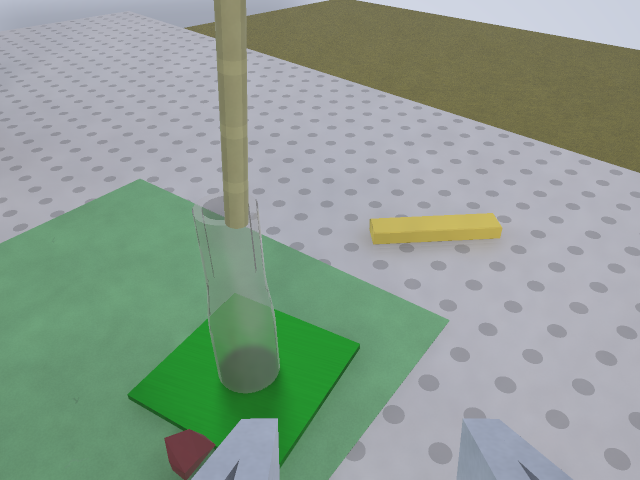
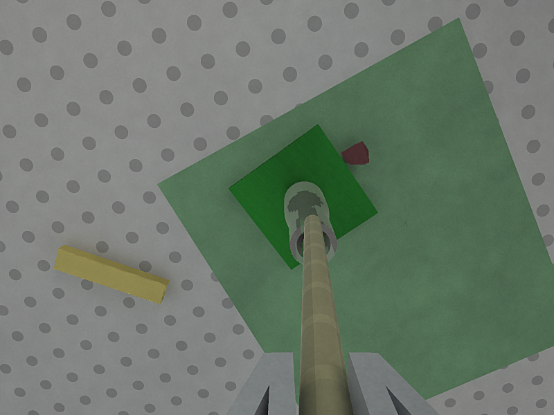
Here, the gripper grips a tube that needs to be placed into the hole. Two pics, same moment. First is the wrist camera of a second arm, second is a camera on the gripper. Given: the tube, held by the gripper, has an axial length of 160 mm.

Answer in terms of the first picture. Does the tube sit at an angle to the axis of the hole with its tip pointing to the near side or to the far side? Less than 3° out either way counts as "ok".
Far side

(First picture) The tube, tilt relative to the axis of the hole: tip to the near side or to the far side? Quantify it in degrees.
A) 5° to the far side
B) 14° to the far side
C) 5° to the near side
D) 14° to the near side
A

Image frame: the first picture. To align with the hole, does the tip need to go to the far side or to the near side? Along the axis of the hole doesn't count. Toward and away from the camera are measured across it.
Far side

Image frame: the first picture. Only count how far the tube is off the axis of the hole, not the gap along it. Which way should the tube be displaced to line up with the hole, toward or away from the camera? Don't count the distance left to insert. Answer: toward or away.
away

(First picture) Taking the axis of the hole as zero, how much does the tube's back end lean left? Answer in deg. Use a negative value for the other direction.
-5

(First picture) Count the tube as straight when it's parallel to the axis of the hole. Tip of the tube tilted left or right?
Left
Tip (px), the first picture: [236, 221]
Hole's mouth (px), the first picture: [225, 207]
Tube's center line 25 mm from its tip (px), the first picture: [234, 158]
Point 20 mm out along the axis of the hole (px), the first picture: [218, 157]
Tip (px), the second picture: [312, 222]
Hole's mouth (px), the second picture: [313, 245]
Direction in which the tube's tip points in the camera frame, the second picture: [0.06, -0.18, 0.98]
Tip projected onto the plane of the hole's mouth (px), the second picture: [312, 222]
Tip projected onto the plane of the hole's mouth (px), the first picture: [236, 223]
